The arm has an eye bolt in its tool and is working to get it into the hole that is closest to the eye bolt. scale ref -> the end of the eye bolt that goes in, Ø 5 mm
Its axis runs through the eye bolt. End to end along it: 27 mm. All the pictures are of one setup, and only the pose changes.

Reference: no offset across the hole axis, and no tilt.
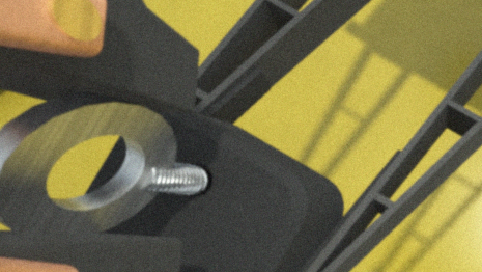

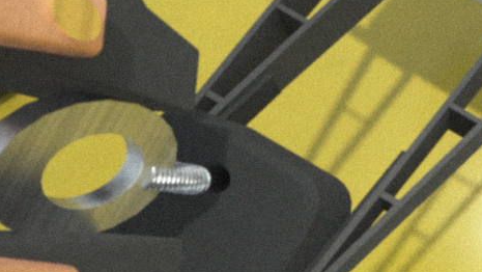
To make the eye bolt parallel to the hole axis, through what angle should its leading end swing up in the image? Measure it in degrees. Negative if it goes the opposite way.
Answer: 0
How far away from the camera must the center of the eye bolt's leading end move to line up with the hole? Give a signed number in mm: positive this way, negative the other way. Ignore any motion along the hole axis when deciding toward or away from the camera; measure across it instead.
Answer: 1
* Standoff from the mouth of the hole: 6 mm
